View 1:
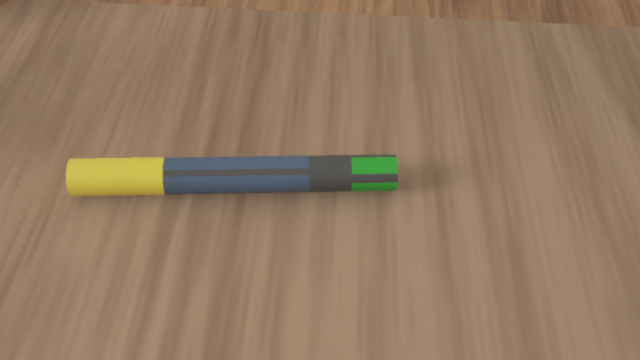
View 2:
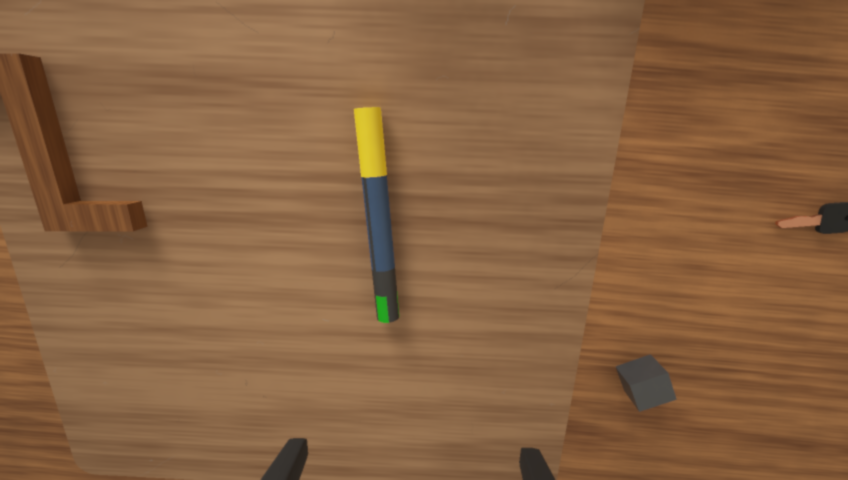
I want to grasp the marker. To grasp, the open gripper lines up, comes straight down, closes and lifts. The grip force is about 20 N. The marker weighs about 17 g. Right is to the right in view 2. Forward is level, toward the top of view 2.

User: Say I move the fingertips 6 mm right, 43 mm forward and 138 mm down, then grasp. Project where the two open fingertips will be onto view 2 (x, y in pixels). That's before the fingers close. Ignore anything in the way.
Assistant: [380, 220] and [487, 223]

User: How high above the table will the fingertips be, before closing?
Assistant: 7 mm

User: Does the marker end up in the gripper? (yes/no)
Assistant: no

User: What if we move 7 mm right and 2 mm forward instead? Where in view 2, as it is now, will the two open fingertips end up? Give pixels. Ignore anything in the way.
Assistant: [328, 442] and [542, 451]

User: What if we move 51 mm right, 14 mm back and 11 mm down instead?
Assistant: [458, 453] and [650, 461]
